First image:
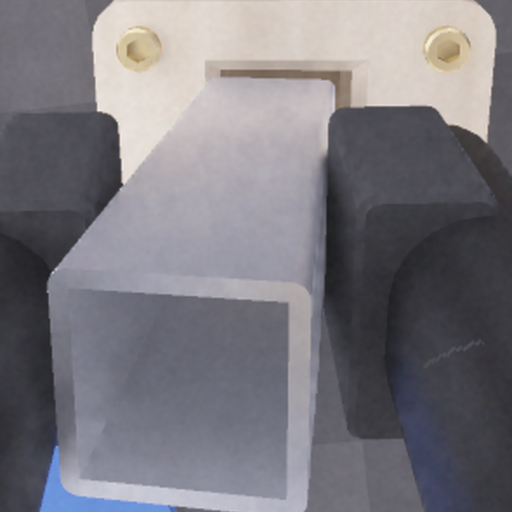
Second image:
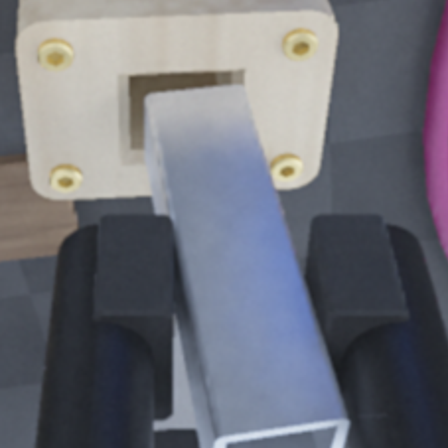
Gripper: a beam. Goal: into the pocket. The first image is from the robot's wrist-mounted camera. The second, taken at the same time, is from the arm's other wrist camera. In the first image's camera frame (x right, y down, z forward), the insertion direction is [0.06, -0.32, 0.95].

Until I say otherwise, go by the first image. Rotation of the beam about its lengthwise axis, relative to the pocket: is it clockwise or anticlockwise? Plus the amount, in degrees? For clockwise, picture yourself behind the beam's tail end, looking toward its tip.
0°
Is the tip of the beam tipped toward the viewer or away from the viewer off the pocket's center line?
Away
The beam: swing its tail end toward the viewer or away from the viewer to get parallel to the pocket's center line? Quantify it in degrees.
4° away
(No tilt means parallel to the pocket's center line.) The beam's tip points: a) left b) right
b
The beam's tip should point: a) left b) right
a
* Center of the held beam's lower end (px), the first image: (269, 140)
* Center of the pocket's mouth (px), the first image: (285, 136)
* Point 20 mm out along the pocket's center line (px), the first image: (287, 209)
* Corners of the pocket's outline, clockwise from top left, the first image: (219, 73), (353, 74), (349, 197), (221, 195)
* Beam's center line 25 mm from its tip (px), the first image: (241, 219)
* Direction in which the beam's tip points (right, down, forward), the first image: [0.15, -0.24, 0.96]
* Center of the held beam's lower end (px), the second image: (193, 124)
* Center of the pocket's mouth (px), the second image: (180, 118)
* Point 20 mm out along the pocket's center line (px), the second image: (192, 217)
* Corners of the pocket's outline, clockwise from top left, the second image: (128, 82), (233, 77), (229, 153), (130, 157)
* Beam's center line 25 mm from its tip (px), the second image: (227, 260)
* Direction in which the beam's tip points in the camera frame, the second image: [-0.16, -0.67, 0.73]
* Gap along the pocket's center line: 1.3 mm
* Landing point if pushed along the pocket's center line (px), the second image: (192, 118)
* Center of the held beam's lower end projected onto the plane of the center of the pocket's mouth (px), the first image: (269, 136)
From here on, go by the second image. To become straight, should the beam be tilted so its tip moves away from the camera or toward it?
It should be tilted so its tip moves away from the camera.
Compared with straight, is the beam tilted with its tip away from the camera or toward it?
It's tilted with its tip toward the camera.
